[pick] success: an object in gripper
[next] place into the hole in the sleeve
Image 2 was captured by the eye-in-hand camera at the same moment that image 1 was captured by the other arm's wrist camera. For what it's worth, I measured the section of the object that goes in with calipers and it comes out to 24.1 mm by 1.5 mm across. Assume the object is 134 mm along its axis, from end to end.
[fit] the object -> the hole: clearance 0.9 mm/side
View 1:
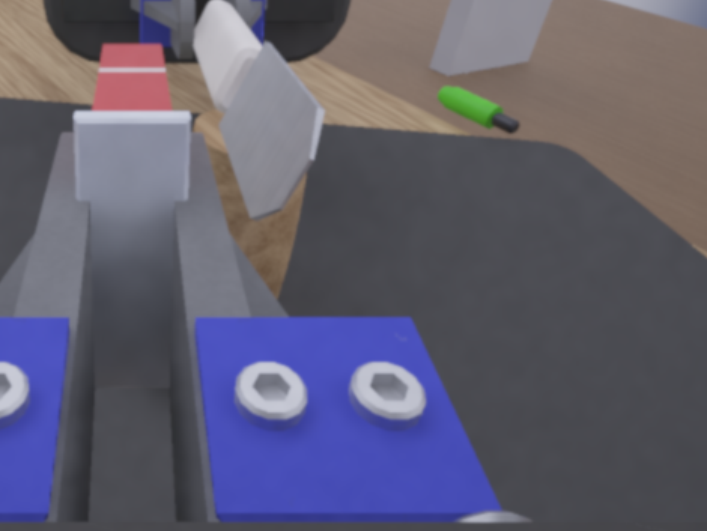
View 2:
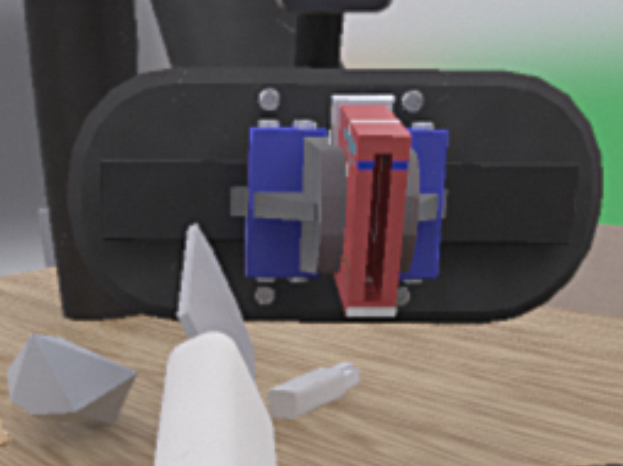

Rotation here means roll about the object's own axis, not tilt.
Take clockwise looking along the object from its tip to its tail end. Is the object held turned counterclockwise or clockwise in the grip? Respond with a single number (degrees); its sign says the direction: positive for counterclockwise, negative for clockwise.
-25.4
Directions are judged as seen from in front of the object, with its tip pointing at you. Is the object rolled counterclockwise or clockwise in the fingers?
Clockwise
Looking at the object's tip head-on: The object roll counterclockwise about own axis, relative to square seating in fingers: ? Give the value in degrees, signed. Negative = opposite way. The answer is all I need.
-25.4
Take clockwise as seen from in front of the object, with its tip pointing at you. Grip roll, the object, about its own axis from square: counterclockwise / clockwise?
Clockwise
